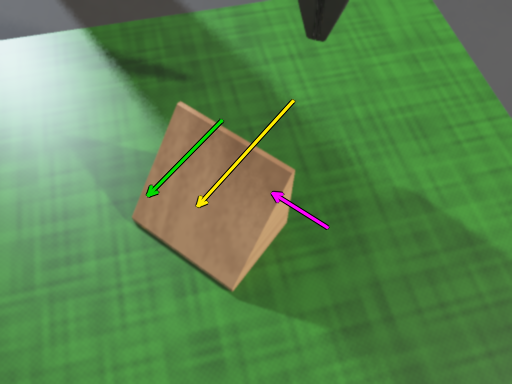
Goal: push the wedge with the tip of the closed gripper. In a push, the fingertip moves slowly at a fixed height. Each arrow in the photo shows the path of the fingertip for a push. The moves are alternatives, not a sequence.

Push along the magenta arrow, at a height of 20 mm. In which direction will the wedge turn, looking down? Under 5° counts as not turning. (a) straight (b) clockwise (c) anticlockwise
c

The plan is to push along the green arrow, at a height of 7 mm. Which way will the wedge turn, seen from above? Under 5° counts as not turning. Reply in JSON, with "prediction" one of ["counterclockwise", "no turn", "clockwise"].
{"prediction": "counterclockwise"}
